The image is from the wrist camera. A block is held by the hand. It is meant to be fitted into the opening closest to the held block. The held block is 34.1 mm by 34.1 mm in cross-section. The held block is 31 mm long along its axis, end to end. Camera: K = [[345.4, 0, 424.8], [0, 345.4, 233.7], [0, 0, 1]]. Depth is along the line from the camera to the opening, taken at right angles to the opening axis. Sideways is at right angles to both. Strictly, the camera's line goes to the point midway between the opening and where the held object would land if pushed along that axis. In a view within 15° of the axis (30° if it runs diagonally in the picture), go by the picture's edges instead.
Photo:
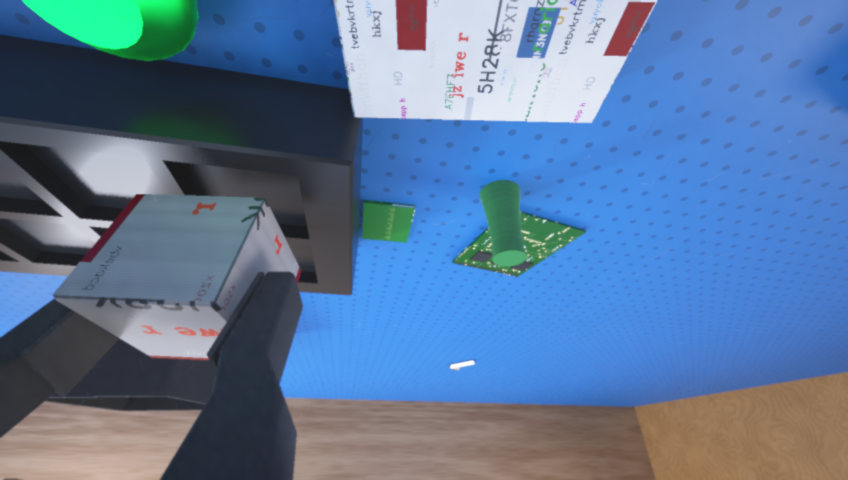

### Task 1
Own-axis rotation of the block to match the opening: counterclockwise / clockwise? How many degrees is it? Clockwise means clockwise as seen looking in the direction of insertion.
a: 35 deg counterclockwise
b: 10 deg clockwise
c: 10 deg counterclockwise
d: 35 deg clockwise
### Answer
b

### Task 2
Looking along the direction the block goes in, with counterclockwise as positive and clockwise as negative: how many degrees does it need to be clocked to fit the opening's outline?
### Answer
-10°

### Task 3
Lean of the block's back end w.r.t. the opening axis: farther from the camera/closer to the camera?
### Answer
closer

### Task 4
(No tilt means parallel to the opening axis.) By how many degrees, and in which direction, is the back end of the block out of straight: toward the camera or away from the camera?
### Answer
5°, toward the camera

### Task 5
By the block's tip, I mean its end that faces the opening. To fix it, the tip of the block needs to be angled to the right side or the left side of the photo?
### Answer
It needs to be angled to the left side.
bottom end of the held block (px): [230, 235]
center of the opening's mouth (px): [247, 206]
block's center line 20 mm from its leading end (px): [199, 294]
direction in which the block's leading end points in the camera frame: [0.04, -0.77, 0.64]
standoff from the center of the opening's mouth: 11.8 mm
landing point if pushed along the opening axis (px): [241, 203]
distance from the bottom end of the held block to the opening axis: 1.8 mm
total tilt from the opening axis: 8 deg
